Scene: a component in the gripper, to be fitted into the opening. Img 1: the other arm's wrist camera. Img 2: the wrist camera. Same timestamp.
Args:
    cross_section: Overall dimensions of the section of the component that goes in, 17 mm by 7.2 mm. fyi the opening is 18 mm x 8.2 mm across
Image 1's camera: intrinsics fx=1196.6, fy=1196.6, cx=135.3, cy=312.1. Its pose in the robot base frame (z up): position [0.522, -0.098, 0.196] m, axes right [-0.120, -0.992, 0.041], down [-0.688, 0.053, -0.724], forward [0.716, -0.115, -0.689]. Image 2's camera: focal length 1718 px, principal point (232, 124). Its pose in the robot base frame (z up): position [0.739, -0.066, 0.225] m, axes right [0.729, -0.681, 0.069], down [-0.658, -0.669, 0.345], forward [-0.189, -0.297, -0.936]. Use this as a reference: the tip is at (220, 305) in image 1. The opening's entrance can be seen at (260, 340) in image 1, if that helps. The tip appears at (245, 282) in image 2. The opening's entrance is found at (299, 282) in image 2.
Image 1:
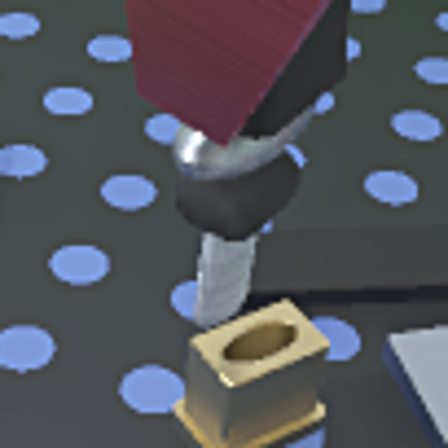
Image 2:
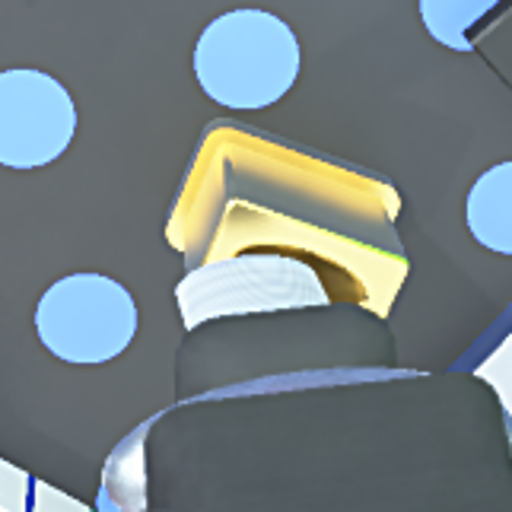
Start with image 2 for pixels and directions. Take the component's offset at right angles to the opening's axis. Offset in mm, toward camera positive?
7.5 mm

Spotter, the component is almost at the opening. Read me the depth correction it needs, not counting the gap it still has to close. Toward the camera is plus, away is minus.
-7.5 mm

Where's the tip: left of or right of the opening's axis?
left

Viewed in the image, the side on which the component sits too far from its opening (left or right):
Left

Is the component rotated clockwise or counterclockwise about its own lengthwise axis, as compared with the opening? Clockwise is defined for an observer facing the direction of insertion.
counterclockwise

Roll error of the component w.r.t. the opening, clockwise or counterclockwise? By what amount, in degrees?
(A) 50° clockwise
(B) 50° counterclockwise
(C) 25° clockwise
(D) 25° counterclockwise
D

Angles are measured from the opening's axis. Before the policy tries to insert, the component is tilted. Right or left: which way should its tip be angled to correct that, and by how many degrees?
Right, 5 degrees
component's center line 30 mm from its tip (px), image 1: (240, 174)
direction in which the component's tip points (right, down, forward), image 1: [-0.07, 0.77, 0.63]
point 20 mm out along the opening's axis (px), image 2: (316, 355)
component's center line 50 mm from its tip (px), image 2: (330, 501)
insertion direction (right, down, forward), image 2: [-0.07, -0.35, 0.94]
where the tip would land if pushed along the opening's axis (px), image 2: (238, 241)
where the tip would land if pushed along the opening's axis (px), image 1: (214, 348)

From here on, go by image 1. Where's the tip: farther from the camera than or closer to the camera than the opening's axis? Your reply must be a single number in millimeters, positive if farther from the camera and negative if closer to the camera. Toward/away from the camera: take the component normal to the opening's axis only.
-4.3
